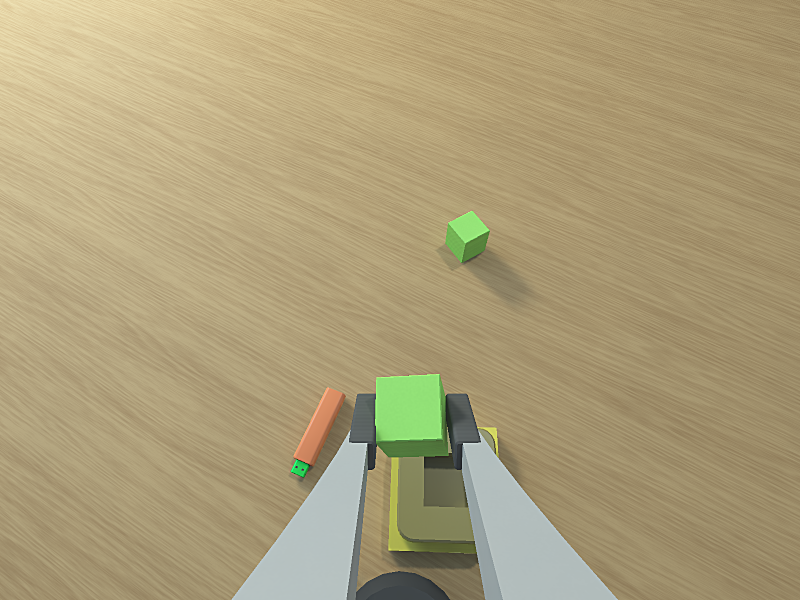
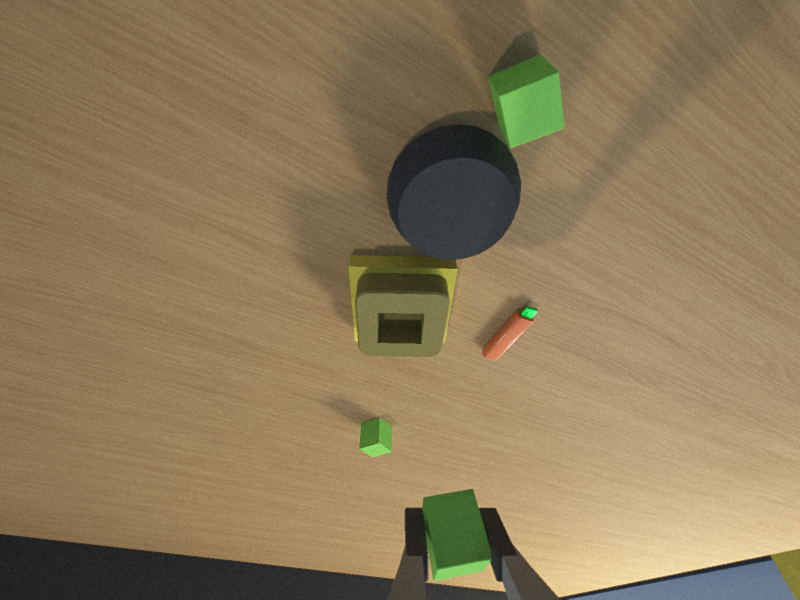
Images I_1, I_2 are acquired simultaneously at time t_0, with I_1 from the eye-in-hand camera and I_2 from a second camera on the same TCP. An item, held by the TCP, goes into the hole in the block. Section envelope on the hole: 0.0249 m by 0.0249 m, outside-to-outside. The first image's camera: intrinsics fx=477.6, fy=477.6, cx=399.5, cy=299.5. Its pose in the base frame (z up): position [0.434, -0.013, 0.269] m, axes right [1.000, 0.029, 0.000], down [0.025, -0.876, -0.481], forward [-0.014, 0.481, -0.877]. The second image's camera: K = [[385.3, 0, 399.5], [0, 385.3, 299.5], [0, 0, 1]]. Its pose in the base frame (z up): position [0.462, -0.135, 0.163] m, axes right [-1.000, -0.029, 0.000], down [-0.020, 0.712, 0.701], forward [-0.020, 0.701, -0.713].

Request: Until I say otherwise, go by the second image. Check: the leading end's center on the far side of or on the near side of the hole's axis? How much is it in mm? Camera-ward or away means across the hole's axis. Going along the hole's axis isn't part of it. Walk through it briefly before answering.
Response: Leading end at (446, 501), hole at (400, 329)
Gap along the axis ≈ 86.1 mm
Pushed straight in, it lands at (432, 333)
Its miss has a component of 6.1 px to the far side
Scale that way ≈ 1.19 px/mm
Offset = 6.1 / 1.19 = 5.1 mm
Answer: Far side, 5.1 mm

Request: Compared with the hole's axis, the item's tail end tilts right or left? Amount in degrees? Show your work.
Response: Leading end at (446, 501)
20 mm back along its center line: (459, 560)
If it were straight, that would be at (450, 561)
The difference has a component of 8.9 px right
At about 2.82 px/mm, that's 8.9 / 2.82 = 3.2 mm
Its tail end leans asin(3.2 / 20) = 9° that way, so its leading end points left
Answer: Right, 9°

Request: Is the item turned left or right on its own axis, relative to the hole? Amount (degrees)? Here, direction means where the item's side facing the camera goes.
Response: Left, 2°
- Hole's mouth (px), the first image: (449, 479)
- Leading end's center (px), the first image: (417, 426)
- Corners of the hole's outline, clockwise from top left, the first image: (423, 452), (473, 453), (476, 507), (423, 506)
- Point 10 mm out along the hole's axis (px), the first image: (451, 476)
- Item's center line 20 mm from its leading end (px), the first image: (409, 409)
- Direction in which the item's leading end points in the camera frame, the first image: [0.16, 0.48, 0.86]
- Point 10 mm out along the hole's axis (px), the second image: (400, 343)
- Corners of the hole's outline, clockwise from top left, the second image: (377, 312), (424, 313), (421, 343), (377, 343)
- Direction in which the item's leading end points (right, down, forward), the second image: [-0.16, -0.70, 0.70]
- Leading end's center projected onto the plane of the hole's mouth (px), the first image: (412, 470)

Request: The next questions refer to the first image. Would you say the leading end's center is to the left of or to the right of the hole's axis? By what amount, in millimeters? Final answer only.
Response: Left, 18.1 mm

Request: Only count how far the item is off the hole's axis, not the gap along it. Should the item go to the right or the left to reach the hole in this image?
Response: The right
